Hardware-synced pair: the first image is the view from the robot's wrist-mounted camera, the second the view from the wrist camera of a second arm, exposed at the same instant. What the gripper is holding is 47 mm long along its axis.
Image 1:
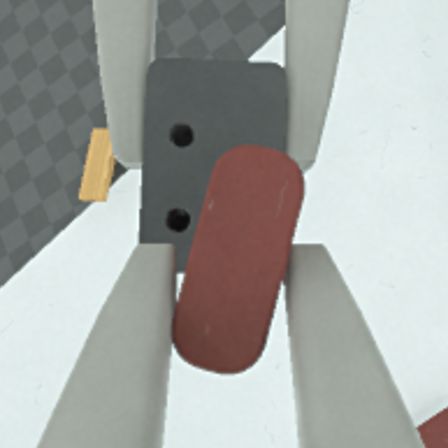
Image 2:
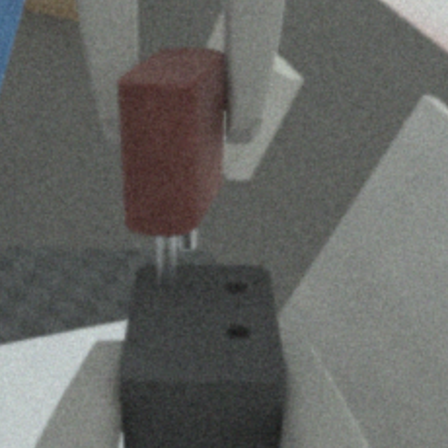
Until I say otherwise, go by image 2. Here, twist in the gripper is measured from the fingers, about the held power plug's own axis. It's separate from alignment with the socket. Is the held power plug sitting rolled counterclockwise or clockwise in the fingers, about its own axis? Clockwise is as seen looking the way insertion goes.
Clockwise
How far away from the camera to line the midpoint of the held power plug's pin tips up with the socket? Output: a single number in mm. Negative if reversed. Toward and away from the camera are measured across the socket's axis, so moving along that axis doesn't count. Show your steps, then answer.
Tip at [177, 264], socket at [235, 308]
Gap along the axis ≈ 0.5 mm
Pushed straight in, it lands at [177, 266]
Its miss has a component of 40.7 px away from the camera
Scale that way ≈ 2.08 px/mm
Offset = 40.7 / 2.08 = 19.6 mm
Final answer: -19.6
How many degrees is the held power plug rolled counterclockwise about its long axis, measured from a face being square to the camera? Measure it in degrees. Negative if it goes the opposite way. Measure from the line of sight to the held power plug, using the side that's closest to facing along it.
-15
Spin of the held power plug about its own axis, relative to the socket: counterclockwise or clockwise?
Clockwise
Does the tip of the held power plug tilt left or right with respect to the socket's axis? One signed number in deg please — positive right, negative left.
0
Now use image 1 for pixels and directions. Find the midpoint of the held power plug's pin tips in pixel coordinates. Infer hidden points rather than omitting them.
[236, 268]
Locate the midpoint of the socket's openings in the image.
[180, 177]
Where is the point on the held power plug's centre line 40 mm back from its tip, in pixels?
[238, 259]
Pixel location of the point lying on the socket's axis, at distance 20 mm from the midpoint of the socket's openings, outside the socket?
[174, 163]
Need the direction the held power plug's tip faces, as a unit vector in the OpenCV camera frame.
[-0.01, 0.12, 0.99]
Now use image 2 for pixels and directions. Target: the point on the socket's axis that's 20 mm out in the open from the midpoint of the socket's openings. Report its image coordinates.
[238, 222]
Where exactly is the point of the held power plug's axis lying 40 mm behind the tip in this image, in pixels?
[175, 96]
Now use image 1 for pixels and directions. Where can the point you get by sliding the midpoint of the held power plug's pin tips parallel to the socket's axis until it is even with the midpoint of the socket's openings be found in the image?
[236, 268]
